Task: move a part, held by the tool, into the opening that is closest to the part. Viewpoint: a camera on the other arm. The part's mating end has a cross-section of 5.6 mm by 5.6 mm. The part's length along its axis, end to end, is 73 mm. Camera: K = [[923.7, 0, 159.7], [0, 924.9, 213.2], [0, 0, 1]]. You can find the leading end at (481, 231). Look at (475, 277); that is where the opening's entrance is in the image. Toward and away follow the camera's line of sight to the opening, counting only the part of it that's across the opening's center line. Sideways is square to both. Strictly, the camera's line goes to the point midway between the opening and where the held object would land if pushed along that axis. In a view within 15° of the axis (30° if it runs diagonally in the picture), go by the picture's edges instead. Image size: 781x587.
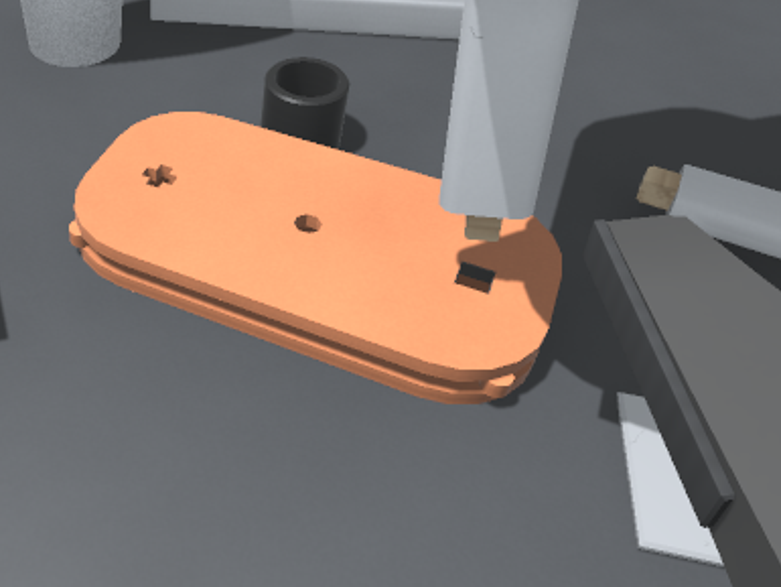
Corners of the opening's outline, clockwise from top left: (462, 262), (494, 272), (488, 293), (455, 282)
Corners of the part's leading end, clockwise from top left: (467, 221), (495, 224), (495, 241), (466, 239)
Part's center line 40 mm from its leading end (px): (516, 26)
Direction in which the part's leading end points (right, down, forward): [0.09, 0.77, 0.63]

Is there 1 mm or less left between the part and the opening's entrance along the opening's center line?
No
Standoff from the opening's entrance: 10.1 mm
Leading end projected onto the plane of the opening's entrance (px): (468, 272)

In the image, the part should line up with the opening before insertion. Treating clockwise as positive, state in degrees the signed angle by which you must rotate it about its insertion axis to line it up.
+11.8°

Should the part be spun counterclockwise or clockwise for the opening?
Clockwise

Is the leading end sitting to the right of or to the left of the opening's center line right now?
Left

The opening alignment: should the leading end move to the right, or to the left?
Right

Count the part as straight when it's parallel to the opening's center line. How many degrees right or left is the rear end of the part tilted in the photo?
5.8° left.

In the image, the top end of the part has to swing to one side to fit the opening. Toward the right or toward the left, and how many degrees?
Toward the right, 5.8°
